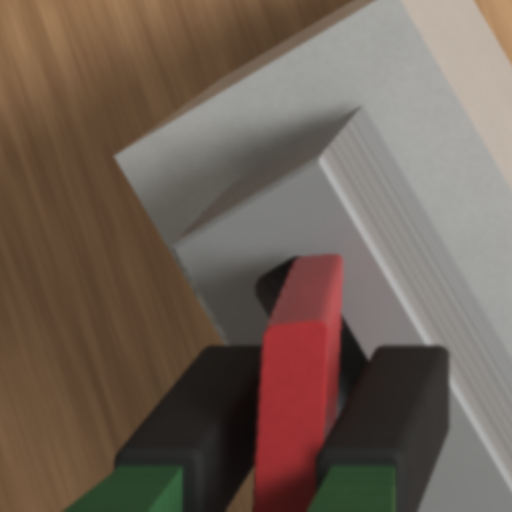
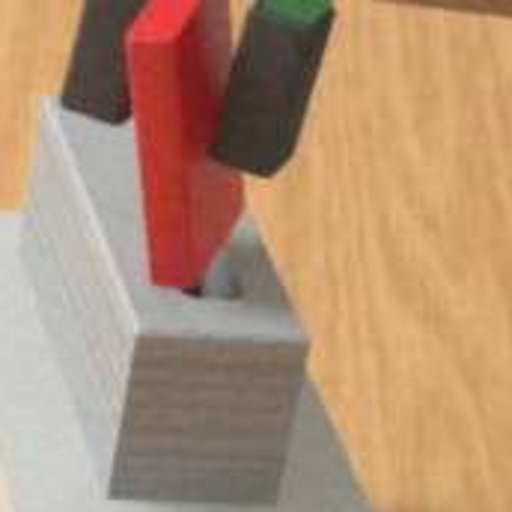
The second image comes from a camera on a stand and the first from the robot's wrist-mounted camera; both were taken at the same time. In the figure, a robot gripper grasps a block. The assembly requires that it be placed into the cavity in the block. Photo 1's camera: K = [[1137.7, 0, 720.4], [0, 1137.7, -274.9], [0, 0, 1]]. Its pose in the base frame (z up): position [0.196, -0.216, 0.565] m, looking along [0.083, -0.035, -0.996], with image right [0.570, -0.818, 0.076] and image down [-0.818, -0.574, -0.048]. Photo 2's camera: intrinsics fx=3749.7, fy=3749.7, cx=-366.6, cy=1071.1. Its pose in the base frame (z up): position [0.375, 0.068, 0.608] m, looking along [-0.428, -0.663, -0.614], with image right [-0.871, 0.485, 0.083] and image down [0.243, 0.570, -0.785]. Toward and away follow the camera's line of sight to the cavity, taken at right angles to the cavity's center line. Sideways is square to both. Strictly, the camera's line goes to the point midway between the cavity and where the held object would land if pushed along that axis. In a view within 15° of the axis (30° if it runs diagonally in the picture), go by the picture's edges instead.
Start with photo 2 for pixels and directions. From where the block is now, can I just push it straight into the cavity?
No. Tilt the block's tail end 14° right and 8° farther from the camera, pivoting on its leading end. Roll it 31° counterclockwise, as seen from its tail end. Move the block 1 mm farther from the camera. Then guide it straight in.
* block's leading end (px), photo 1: [314, 339]
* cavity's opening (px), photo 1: [319, 339]
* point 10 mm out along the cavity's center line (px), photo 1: [292, 387]
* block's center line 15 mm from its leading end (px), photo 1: [303, 381]
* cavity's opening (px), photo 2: [197, 260]
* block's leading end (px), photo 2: [198, 245]
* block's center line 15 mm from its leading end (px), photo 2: [187, 121]
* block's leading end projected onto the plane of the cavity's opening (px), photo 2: [194, 263]
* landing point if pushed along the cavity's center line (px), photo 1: [319, 330]
